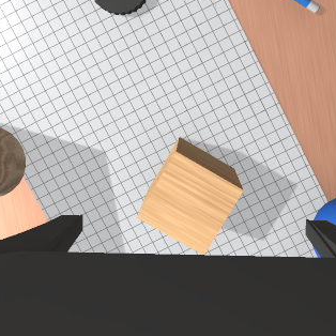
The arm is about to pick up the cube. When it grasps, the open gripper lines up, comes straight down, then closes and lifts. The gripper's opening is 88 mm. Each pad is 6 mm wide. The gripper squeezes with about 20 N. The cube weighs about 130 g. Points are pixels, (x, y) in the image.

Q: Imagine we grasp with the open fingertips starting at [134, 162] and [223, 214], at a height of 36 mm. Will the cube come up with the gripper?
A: Yes
